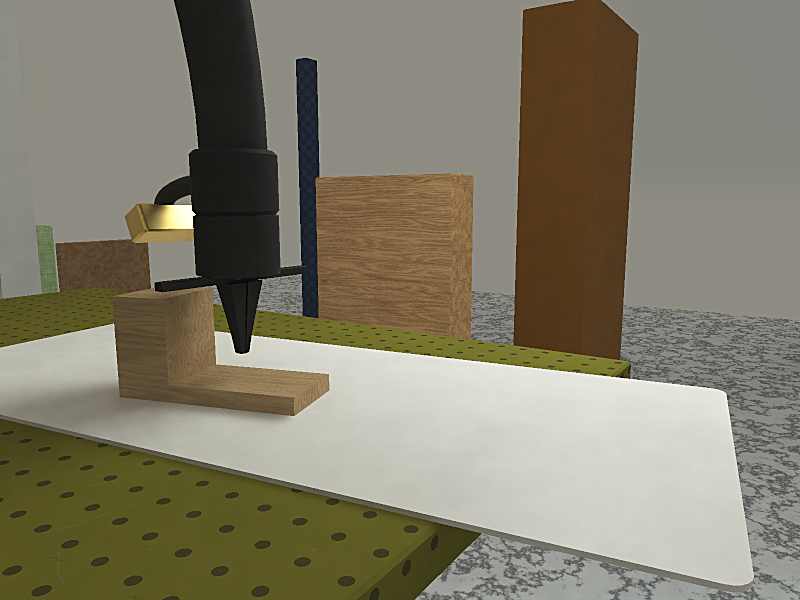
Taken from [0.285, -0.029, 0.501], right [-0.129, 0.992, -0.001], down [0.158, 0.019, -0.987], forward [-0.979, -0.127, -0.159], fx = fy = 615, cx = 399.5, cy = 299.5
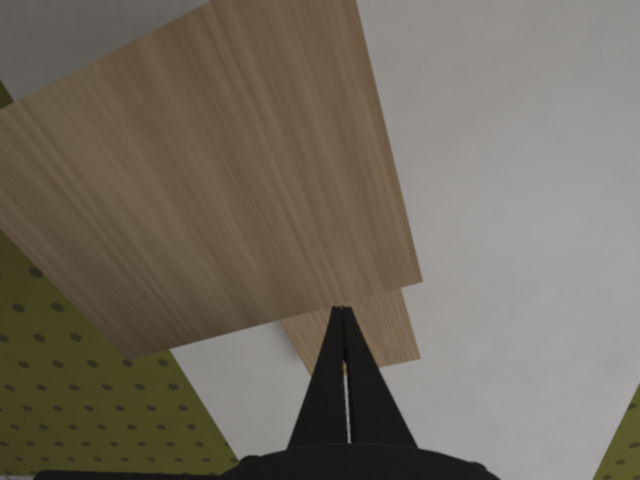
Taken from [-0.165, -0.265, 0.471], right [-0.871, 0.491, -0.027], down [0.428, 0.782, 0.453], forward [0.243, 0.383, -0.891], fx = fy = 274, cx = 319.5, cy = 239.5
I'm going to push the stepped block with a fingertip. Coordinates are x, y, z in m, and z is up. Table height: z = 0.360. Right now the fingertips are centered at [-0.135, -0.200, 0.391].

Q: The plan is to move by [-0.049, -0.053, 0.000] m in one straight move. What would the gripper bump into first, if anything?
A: The stepped block

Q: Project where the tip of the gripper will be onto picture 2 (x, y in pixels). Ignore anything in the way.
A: [413, 105]

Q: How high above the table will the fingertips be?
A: 0.031 m

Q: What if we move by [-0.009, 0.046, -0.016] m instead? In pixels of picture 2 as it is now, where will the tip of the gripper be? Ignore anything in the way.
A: [399, 346]

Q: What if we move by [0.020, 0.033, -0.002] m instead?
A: [336, 376]

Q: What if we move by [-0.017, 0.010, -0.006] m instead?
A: [390, 304]

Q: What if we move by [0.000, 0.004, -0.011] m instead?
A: [344, 300]

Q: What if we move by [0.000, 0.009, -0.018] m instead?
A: [348, 298]

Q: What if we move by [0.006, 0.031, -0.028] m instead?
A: [355, 319]

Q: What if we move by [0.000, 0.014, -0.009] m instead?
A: [355, 320]
